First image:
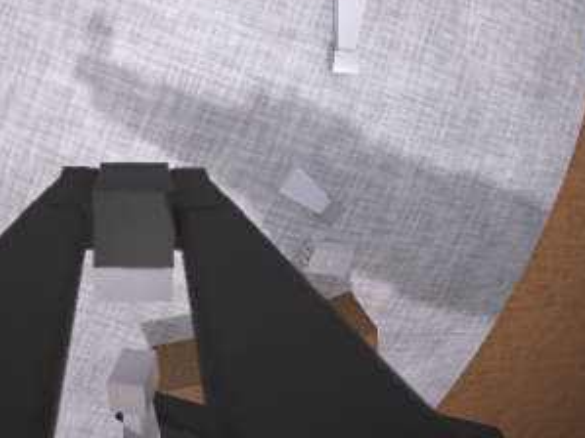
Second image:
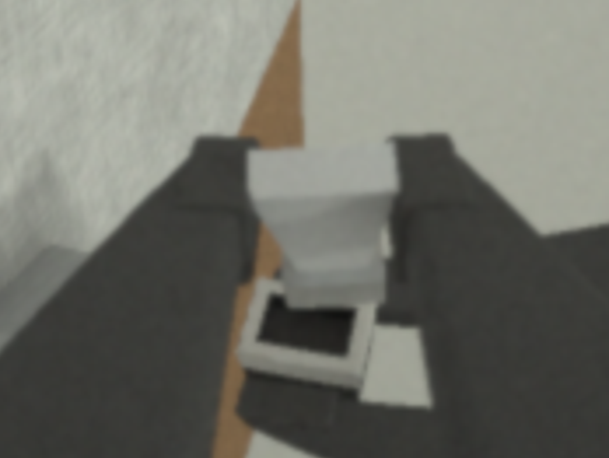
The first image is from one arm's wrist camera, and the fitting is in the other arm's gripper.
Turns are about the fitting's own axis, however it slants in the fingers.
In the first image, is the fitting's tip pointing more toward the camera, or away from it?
Toward
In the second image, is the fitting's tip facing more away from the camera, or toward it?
Away
